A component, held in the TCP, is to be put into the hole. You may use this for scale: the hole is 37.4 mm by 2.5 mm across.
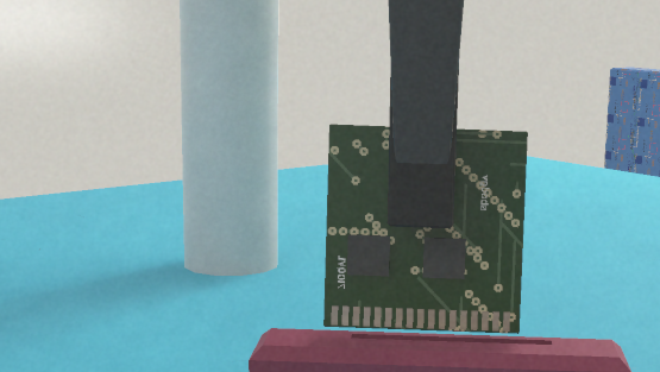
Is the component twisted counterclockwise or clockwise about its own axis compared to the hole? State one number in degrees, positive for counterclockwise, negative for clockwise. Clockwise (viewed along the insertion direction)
0
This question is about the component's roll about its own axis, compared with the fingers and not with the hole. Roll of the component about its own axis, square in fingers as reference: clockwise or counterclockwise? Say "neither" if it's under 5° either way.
neither
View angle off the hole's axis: 71°
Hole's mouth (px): (451, 339)
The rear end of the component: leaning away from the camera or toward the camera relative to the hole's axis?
Away
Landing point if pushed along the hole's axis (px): (421, 336)
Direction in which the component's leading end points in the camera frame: [-0.04, 1.00, 0.08]
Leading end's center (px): (421, 329)
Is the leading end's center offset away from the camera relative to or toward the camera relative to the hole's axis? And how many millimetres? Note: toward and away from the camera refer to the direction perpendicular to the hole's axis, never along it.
Away, 1 mm
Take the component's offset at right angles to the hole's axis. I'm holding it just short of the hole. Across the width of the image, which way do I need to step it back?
To the right.
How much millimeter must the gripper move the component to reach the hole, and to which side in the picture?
6 mm to the right
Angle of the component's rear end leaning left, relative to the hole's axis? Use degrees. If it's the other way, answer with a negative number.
0
